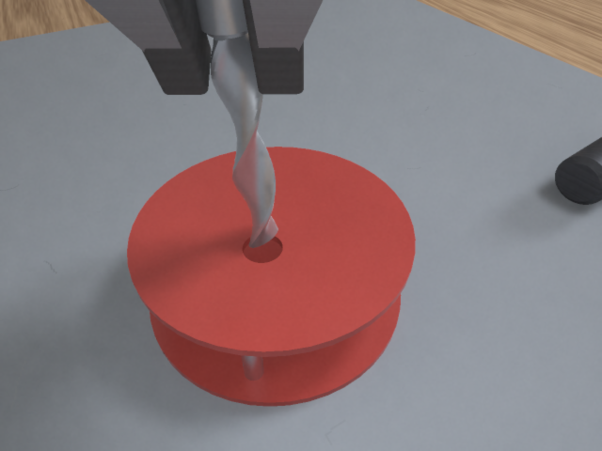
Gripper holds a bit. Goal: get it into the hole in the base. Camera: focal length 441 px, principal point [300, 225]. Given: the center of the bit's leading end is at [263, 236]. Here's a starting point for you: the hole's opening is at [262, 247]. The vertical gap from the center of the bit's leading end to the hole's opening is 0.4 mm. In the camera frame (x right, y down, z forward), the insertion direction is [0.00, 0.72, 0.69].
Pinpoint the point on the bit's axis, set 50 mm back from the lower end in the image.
[230, 38]
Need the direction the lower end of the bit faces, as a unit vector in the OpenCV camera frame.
[0.06, 0.72, 0.69]
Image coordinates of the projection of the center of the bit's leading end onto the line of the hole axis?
[262, 246]
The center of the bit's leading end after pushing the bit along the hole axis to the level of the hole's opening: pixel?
[263, 237]
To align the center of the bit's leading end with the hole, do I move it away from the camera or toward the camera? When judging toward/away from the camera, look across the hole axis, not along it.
toward
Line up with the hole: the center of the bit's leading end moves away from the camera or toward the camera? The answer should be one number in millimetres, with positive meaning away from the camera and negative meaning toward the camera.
-3.5
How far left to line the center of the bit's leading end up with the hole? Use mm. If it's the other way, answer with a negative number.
0.5
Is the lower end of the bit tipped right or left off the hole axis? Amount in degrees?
right, 3°
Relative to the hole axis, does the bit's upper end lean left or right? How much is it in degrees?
left, 3°
